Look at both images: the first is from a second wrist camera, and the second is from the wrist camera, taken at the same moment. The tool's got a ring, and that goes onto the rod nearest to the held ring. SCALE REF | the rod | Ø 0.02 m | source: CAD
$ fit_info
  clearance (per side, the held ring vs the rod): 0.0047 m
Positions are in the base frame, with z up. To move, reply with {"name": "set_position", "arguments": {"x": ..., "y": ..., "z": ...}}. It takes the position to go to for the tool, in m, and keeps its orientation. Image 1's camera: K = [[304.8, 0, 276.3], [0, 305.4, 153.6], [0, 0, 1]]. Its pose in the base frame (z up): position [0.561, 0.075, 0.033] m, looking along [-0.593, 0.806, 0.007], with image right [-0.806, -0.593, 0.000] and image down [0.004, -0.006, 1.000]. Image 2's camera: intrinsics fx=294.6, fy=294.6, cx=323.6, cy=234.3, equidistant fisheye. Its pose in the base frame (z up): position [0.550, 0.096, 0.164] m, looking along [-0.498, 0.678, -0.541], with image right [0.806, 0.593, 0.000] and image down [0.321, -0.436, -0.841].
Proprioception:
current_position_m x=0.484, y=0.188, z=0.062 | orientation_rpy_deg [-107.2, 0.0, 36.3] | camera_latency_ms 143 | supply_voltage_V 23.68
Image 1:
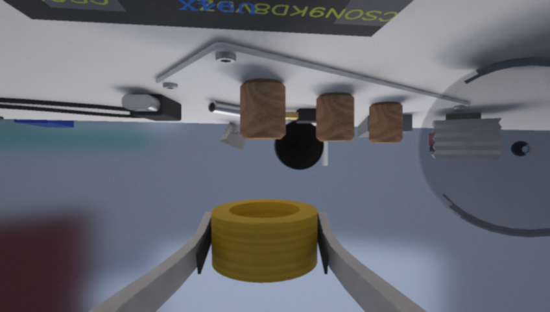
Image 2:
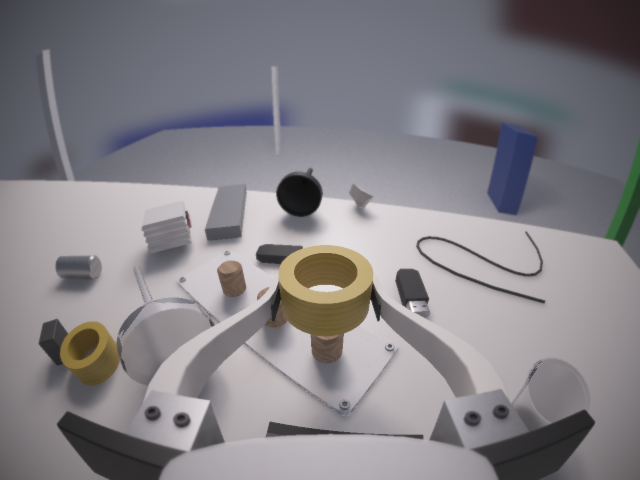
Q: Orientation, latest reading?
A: [-107.2, 0.0, 36.3]
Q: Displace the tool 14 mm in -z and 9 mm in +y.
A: {"name": "set_position", "arguments": {"x": 0.484, "y": 0.197, "z": 0.048}}
